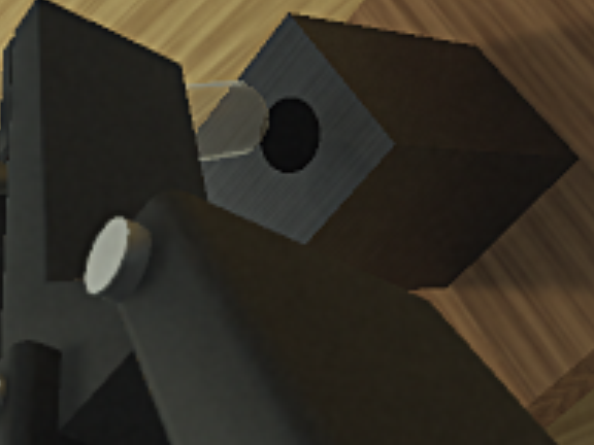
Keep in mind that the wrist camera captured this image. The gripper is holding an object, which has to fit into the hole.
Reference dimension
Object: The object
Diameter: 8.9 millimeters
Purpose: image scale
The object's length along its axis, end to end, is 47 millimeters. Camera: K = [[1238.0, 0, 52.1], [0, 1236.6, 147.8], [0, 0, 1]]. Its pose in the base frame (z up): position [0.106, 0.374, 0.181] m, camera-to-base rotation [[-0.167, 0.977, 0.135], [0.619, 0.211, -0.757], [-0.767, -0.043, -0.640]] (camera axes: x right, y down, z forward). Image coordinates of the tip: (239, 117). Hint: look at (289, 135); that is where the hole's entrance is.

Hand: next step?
Tilt the object's rear end 6 degrees toward the top of the picture and 9 degrees further from the camera, pivoting on its tip. Move the object 2 mm toward the bottom of the picture. Then push it straight in.
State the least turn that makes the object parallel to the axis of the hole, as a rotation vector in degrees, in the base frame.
[10, -5, 0]
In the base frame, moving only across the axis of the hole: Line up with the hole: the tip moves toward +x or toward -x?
+x
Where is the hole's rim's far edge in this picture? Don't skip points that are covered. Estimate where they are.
(259, 132)
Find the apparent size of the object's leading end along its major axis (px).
67
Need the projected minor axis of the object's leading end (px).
56
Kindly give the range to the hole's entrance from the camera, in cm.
15.7 cm
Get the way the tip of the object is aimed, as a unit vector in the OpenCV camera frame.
[0.66, -0.08, 0.75]
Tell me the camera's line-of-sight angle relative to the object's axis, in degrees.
33
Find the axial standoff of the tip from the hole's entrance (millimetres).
10
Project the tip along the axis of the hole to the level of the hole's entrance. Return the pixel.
(292, 122)
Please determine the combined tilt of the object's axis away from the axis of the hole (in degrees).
11
